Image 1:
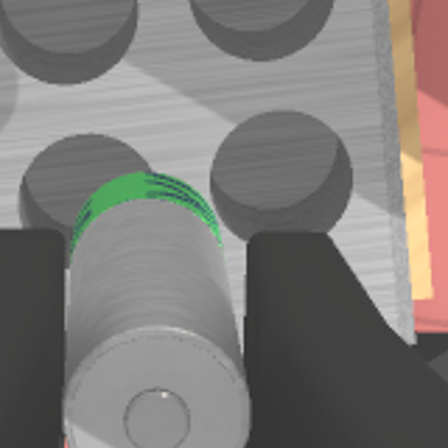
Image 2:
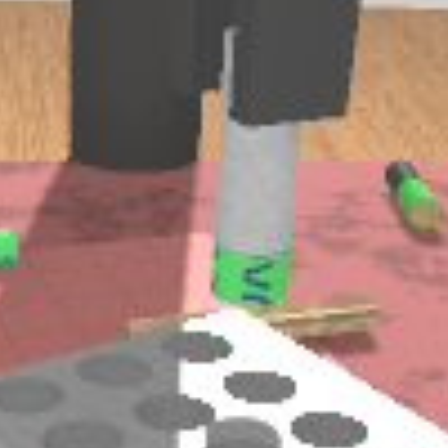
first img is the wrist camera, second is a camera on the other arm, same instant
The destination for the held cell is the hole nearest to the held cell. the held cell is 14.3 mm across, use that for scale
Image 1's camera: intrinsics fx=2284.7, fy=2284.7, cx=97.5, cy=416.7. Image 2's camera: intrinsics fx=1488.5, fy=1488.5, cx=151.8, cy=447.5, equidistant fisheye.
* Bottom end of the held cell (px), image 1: (146, 243)
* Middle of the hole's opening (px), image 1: (89, 203)
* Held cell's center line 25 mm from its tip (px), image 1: (150, 320)
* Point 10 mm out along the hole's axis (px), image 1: (88, 228)
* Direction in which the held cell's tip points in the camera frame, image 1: [0.00, -0.33, 0.94]
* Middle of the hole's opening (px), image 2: (260, 386)
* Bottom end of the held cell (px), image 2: (249, 293)
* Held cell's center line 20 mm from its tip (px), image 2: (255, 192)
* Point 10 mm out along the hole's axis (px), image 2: (263, 338)
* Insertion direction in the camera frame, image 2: [-0.03, 0.87, 0.50]
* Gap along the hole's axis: 17.1 mm
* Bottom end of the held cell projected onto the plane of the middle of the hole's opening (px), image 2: (243, 374)
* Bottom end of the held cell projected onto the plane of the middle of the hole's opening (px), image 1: (143, 200)
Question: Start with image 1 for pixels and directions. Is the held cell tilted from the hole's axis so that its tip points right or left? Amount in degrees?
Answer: 0°
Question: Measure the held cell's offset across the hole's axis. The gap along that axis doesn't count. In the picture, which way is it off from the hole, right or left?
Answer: right
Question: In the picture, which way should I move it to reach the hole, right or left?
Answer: left
